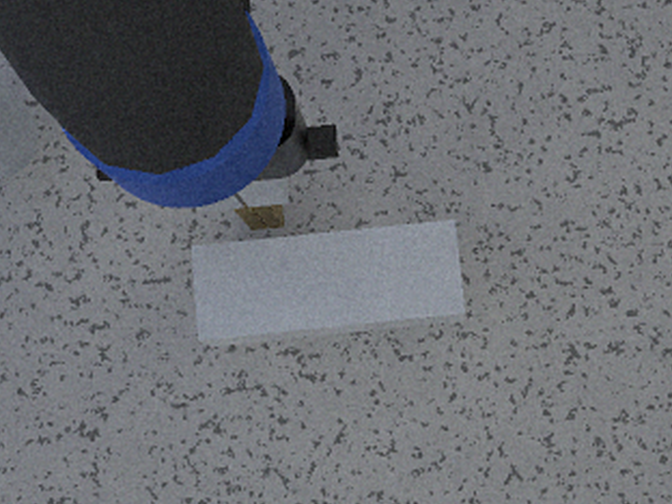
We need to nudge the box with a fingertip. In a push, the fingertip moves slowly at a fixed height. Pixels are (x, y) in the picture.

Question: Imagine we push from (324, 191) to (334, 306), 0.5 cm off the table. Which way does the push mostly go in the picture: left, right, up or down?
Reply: down

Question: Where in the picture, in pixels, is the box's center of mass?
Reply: (331, 284)

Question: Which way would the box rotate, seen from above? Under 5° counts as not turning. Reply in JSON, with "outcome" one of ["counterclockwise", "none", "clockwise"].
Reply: {"outcome": "none"}
